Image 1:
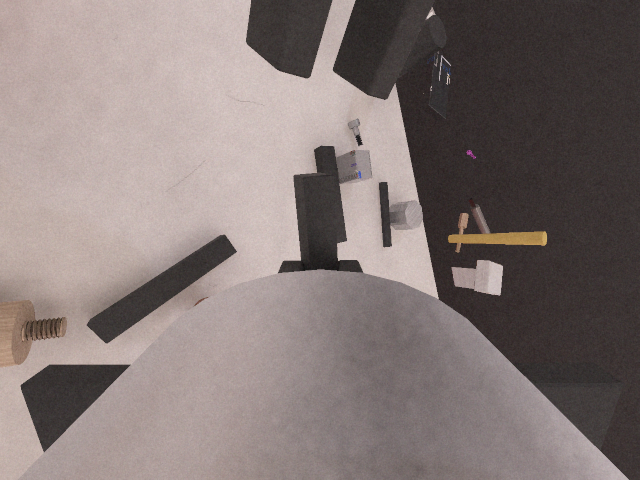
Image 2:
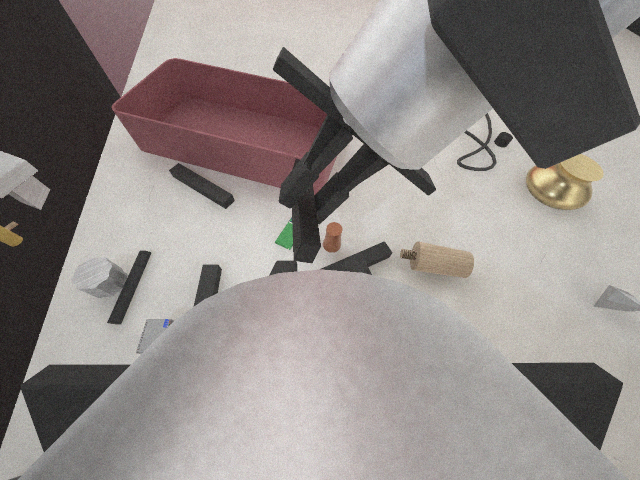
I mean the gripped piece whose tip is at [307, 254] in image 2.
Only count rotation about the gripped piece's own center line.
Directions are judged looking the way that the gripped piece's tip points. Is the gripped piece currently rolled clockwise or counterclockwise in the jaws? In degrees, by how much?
18° clockwise
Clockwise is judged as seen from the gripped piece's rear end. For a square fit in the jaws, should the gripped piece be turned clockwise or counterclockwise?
Counterclockwise
